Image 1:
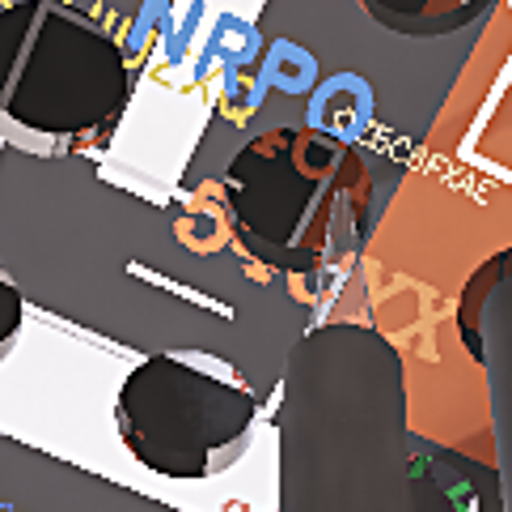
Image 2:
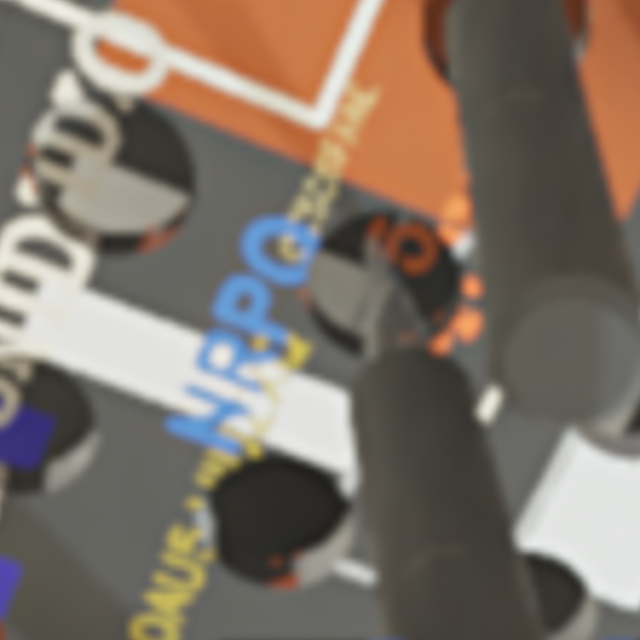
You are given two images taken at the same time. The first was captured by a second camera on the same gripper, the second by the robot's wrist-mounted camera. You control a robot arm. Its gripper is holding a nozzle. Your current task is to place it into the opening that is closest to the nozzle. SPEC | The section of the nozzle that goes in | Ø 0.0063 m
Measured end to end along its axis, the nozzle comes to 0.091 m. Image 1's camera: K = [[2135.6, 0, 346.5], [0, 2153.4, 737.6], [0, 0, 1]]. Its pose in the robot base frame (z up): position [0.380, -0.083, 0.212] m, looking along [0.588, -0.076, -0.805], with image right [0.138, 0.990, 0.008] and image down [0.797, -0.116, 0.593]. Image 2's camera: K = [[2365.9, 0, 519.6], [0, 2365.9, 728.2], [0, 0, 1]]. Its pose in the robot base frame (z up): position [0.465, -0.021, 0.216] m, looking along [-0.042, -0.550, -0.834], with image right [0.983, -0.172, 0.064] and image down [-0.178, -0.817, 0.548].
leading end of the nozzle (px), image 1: (341, 195)
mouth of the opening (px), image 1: (298, 200)
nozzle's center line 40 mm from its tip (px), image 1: (343, 449)
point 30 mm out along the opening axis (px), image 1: (293, 357)
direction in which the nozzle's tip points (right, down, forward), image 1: [0.00, -0.65, 0.76]
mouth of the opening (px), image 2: (385, 288)
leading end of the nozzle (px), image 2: (375, 245)
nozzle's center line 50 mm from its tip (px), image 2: (442, 542)
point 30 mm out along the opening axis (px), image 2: (391, 454)
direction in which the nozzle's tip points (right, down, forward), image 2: [-0.14, -0.54, 0.83]
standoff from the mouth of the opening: 0.000 m
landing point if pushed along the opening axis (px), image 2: (375, 244)
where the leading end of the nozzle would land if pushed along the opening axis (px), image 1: (341, 194)
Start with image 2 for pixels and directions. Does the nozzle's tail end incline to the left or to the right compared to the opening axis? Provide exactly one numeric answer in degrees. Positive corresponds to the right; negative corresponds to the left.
4
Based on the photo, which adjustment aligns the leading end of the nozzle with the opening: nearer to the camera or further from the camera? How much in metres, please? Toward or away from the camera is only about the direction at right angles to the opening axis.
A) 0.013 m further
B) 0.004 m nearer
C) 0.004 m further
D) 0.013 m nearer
C
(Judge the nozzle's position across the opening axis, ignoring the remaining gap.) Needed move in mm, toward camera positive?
-4 mm
